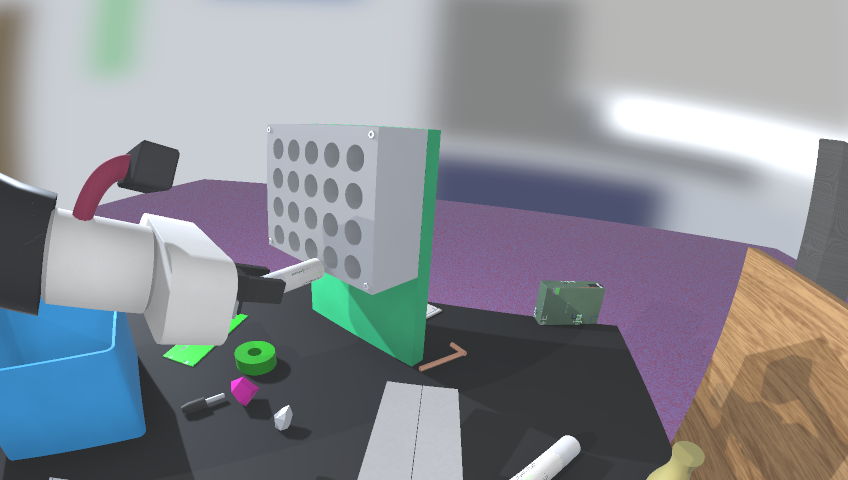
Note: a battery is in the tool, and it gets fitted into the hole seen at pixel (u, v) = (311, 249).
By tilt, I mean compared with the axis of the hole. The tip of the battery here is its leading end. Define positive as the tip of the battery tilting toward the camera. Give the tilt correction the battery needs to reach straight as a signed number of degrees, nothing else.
6
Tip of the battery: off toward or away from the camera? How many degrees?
Away, 6°
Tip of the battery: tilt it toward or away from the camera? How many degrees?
Toward, 6°
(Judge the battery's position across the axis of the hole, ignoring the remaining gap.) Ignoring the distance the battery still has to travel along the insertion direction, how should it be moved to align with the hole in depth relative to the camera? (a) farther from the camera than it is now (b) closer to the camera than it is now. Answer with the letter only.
a
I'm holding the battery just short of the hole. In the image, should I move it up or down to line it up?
up
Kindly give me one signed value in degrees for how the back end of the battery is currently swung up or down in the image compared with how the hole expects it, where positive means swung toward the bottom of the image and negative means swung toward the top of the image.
+3°
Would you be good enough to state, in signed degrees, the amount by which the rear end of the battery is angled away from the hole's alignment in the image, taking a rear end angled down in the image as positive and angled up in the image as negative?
+3°
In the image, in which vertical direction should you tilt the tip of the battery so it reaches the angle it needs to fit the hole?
Down
